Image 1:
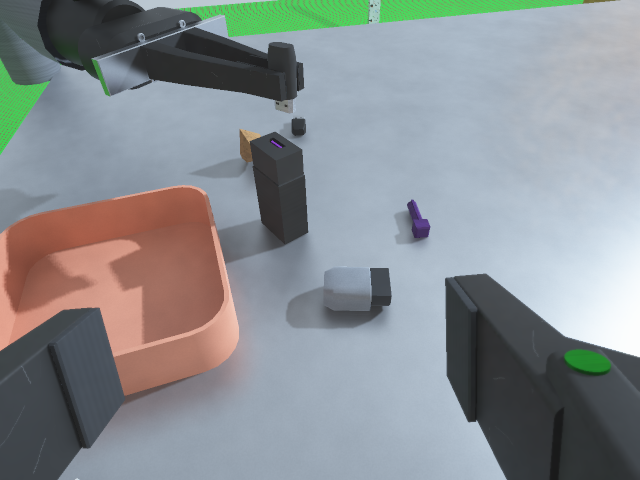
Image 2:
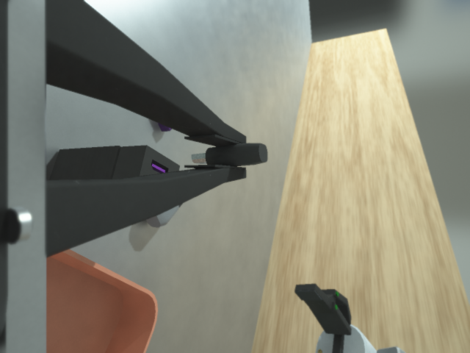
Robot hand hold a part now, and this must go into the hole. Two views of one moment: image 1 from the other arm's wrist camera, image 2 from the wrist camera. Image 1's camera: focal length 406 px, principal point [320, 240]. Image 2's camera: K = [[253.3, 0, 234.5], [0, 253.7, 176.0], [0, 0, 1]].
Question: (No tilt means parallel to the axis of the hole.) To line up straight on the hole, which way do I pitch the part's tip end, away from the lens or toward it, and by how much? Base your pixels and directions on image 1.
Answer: Away from the lens, 3°
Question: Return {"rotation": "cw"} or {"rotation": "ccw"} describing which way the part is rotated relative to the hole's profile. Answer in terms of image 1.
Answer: {"rotation": "ccw"}
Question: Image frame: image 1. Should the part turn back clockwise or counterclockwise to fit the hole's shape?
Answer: clockwise
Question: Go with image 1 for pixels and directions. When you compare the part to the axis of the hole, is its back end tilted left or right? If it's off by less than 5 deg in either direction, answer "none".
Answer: none
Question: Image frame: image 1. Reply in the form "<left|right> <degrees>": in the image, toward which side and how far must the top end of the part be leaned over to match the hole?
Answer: left 2
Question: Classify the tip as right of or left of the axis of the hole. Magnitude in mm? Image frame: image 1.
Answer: right, 7.0 mm
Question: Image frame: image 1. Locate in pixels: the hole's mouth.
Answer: [276, 143]
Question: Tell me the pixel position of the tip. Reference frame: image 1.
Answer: [284, 110]
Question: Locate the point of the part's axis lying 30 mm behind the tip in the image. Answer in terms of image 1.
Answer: [281, 58]
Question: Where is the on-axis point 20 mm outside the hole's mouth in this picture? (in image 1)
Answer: [273, 113]
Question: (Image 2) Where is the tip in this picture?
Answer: [198, 159]
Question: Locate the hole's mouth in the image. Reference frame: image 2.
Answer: [159, 168]
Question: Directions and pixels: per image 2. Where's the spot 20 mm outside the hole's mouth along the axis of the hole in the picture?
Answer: [190, 167]
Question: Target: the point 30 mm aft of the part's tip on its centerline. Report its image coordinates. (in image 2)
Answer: [250, 154]
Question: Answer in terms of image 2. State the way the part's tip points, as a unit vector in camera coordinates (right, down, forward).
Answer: [-0.92, 0.06, 0.39]
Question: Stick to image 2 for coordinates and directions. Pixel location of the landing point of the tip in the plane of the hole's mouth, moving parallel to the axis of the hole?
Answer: [166, 160]
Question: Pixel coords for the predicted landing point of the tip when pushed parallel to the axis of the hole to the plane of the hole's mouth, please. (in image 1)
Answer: [287, 142]
